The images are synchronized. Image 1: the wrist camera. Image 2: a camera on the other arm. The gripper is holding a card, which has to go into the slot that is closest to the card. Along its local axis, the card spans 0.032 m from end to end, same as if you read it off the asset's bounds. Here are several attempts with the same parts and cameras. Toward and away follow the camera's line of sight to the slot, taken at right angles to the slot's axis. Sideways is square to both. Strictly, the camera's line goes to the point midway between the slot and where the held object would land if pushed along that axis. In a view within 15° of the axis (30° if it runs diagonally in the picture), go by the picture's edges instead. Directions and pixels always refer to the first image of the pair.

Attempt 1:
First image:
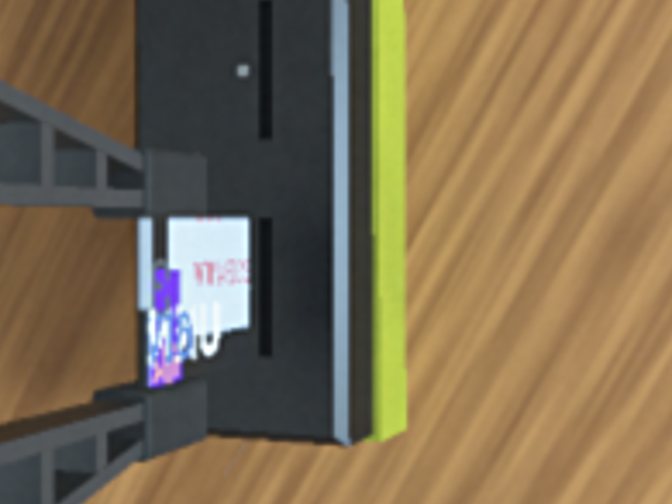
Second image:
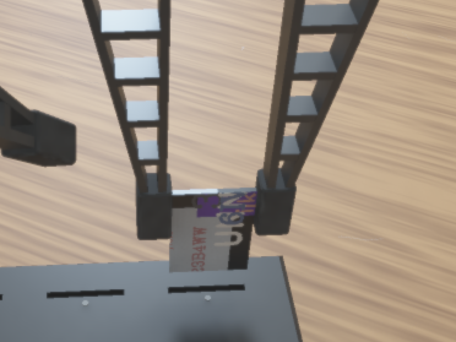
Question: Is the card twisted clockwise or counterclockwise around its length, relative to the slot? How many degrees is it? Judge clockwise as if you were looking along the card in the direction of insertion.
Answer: 0 degrees

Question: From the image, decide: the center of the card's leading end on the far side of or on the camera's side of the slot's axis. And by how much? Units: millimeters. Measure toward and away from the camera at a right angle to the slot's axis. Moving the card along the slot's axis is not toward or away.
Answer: 0 mm

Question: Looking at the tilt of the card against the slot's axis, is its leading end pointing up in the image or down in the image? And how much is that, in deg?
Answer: 0 degrees
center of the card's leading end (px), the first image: [242, 290]
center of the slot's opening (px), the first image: [265, 287]
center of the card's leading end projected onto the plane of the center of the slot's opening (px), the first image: [265, 287]
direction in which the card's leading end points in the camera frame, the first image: [0.38, 0.02, 0.92]

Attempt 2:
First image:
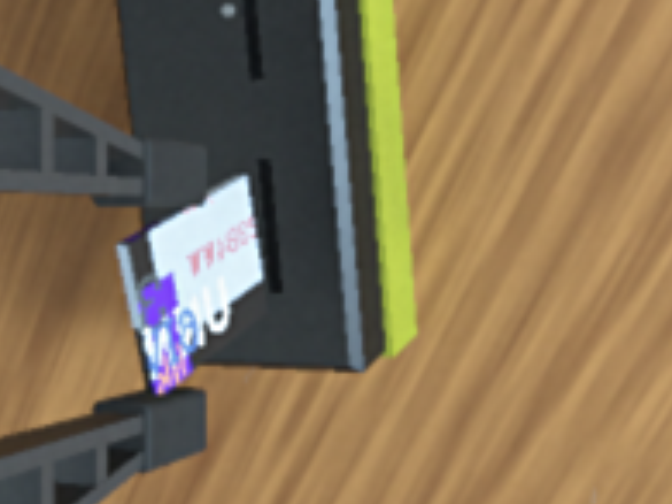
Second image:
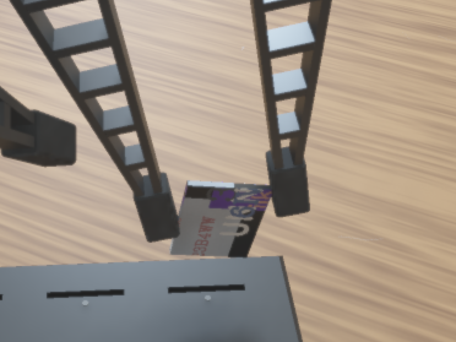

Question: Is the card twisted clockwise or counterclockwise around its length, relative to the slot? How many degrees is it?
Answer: 0 degrees

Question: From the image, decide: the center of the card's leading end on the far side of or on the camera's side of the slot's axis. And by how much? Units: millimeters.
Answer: camera's side, 2 mm

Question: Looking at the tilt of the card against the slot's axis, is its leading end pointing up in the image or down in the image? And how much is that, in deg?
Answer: up, 3 degrees
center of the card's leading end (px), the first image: [252, 244]
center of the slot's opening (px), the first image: [270, 226]
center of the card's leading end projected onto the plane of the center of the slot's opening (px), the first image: [283, 227]
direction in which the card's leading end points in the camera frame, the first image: [0.48, -0.32, 0.82]

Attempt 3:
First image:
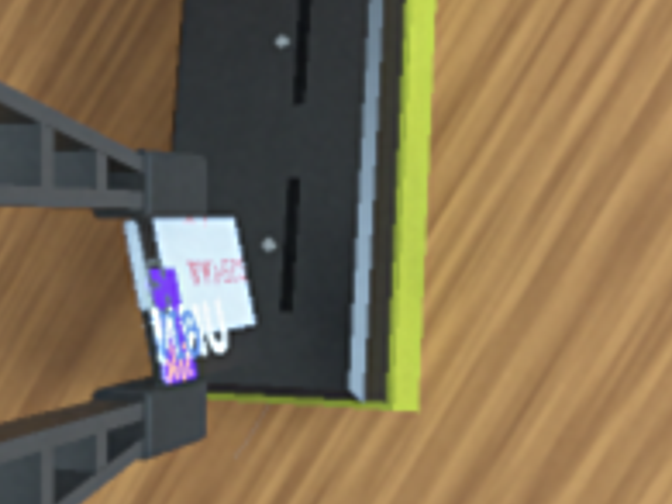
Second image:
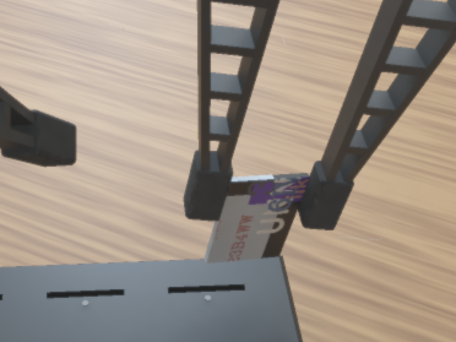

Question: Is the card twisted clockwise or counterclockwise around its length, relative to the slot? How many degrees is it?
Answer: counterclockwise, 12 degrees

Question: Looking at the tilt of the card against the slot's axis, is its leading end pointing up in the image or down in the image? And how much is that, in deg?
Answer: up, 9 degrees
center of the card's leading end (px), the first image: [242, 290]
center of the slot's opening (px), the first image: [289, 244]
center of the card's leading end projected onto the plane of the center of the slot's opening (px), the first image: [279, 299]
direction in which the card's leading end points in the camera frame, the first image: [0.38, 0.02, 0.92]

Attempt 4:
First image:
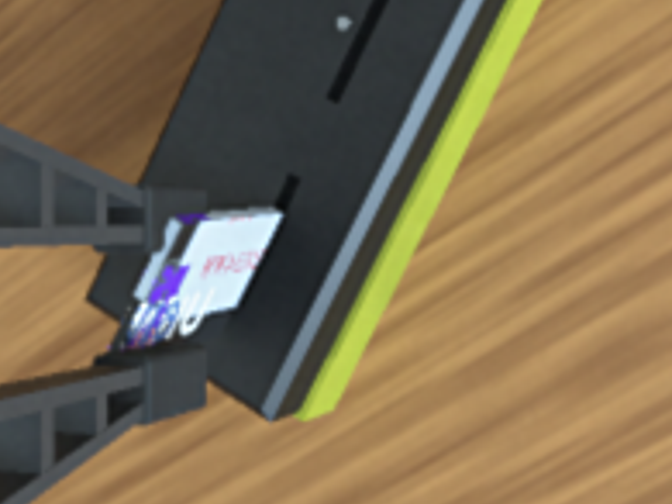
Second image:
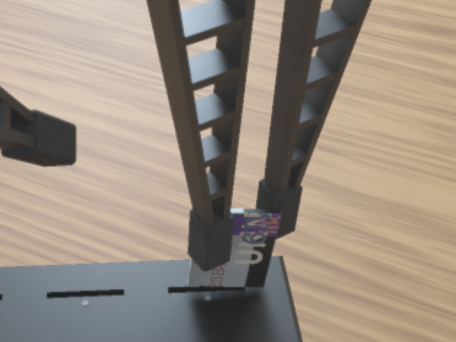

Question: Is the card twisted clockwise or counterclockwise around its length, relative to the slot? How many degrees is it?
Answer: clockwise, 2 degrees

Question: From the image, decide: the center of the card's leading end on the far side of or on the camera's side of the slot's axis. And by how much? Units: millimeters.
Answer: far side, 3 mm

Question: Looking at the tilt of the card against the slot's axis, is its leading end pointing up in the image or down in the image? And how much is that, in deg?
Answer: up, 3 degrees
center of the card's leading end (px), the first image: [245, 272]
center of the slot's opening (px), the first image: [264, 240]
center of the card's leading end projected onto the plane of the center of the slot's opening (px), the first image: [249, 272]
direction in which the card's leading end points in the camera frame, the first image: [0.41, -0.03, 0.91]
